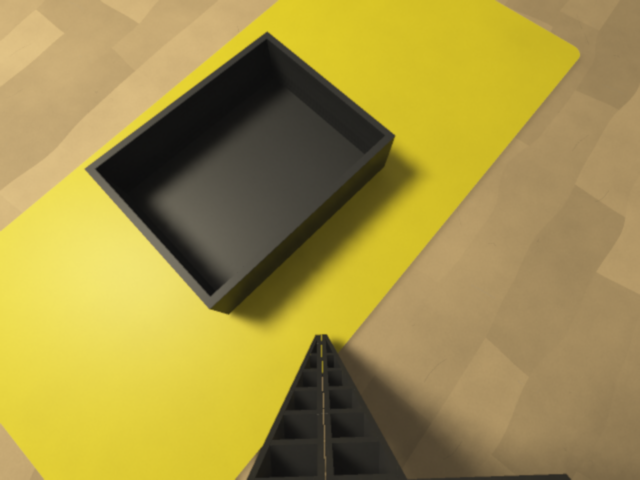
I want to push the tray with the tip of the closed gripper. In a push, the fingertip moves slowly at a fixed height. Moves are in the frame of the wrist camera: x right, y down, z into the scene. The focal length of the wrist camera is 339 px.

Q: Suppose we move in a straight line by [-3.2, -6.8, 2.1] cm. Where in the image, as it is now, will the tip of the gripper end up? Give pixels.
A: [267, 221]

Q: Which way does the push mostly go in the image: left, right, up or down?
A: up

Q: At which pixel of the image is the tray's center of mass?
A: [250, 172]

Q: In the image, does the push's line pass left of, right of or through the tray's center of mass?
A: Through it

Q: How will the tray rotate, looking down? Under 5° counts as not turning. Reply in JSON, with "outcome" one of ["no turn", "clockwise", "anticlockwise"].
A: {"outcome": "no turn"}

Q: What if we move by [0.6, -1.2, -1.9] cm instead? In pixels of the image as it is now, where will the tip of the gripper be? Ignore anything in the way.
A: [333, 334]
